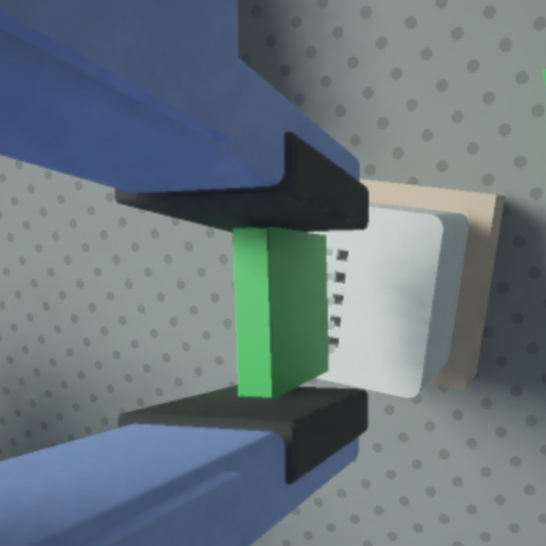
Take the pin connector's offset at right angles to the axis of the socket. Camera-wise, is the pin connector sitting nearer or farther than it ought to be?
nearer
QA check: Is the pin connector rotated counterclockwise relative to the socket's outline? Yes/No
Yes
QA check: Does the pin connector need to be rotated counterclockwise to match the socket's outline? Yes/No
No
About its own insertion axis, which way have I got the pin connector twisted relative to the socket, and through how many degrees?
Counterclockwise, through 9 degrees.
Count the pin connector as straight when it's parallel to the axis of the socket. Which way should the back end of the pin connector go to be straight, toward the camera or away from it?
Away from the camera, by 5°.
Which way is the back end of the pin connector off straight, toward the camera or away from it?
Toward the camera, by 5°.
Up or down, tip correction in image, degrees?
Up 3°
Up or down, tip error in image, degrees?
Down 3°
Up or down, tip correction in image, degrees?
Up 3°
